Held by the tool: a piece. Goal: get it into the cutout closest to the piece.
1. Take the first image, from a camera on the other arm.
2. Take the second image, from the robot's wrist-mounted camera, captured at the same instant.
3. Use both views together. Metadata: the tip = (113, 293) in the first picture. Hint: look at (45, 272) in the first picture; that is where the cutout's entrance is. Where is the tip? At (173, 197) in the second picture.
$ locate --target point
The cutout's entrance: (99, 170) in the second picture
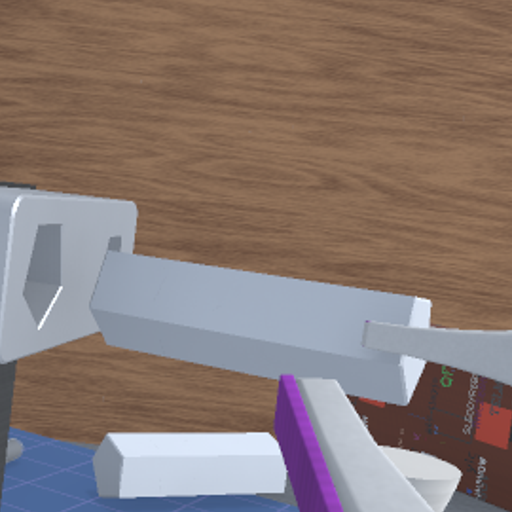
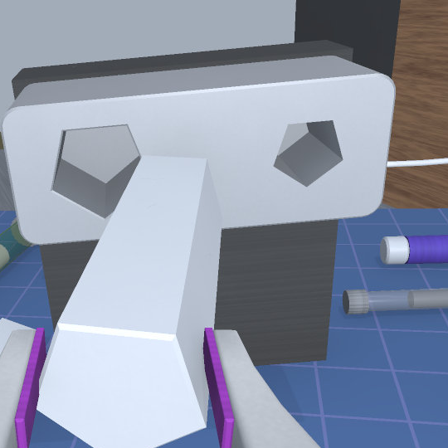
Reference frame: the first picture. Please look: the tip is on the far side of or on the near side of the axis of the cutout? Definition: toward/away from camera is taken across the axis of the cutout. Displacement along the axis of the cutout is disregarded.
far side
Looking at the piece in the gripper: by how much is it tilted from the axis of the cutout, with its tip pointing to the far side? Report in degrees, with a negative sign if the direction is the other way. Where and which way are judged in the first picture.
11
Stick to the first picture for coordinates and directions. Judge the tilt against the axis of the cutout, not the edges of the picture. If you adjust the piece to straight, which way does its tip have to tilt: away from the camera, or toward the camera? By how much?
Toward the camera, 11 degrees
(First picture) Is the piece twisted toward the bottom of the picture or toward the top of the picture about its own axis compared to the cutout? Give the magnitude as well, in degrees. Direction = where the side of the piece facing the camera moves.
up, 5°
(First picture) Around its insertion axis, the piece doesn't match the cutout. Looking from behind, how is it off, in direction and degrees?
Clockwise by 5°
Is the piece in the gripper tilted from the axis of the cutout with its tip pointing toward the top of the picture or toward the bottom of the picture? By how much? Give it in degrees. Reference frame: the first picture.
up, 1°
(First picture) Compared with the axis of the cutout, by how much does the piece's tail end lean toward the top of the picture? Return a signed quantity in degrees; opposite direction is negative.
-1
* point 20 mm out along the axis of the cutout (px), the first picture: (124, 283)
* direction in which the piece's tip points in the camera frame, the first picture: [-0.85, -0.14, 0.51]
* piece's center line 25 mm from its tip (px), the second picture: (160, 240)
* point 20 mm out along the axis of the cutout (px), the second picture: (97, 197)
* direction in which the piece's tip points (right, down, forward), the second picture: [0.18, -0.46, 0.87]
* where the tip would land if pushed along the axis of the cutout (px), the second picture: (168, 181)
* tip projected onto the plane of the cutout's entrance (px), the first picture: (68, 286)
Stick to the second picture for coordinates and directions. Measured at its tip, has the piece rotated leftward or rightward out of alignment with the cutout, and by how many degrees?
Rightward, 11°
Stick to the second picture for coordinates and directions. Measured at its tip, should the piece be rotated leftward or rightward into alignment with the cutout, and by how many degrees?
Leftward, 11°
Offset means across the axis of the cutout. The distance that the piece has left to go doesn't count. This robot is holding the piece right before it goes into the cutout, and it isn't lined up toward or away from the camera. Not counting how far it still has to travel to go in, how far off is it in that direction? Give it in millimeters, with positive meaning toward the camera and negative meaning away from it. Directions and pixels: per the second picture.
-5 mm
